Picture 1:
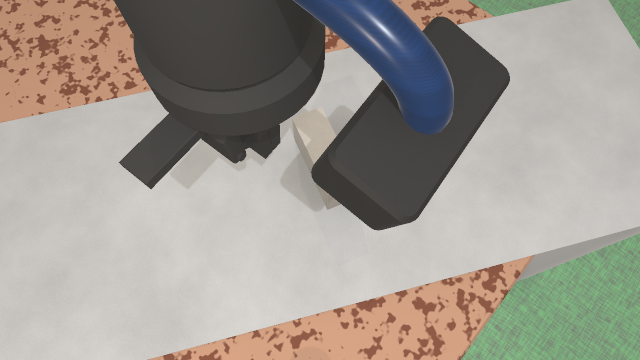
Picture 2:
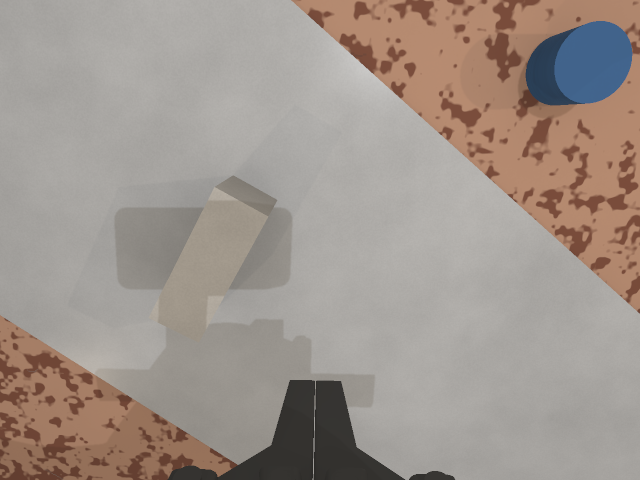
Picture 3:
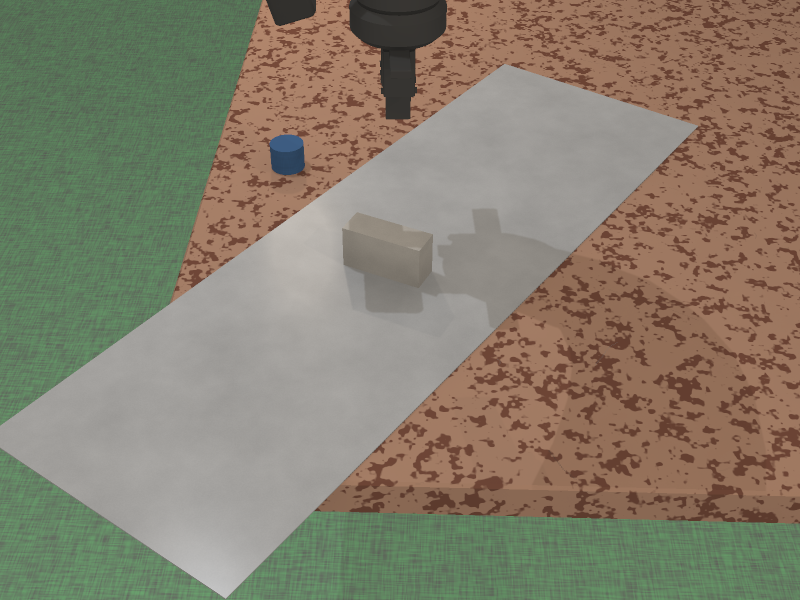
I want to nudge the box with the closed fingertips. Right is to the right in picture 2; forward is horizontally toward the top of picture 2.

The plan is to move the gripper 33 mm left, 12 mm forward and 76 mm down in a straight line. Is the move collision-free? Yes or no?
No
